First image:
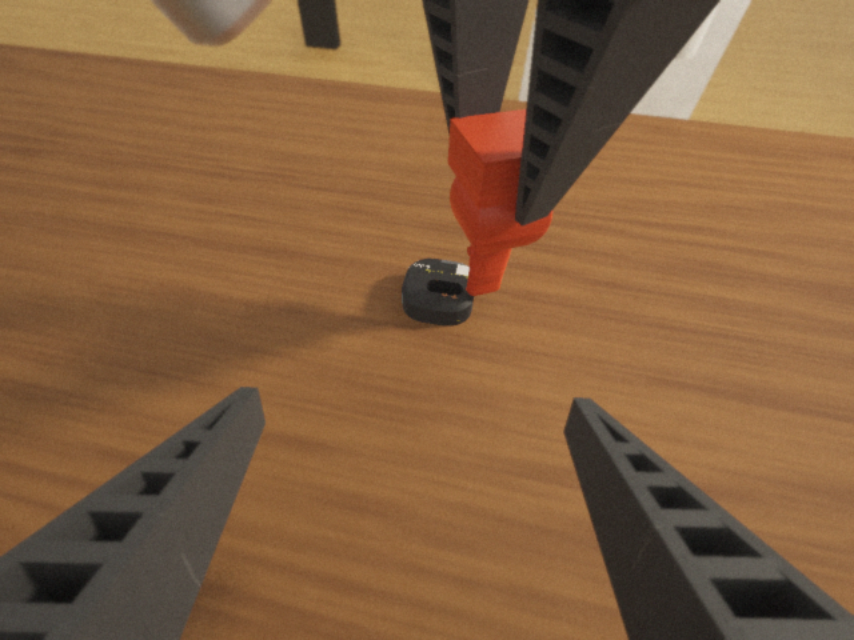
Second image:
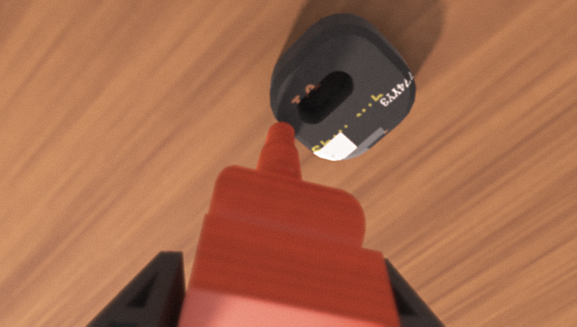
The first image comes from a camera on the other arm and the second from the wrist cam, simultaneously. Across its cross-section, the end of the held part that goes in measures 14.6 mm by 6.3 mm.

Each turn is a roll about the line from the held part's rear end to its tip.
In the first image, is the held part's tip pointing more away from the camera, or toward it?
Away

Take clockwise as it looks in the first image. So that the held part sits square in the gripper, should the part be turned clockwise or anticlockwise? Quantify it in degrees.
Anticlockwise, 12.9 degrees
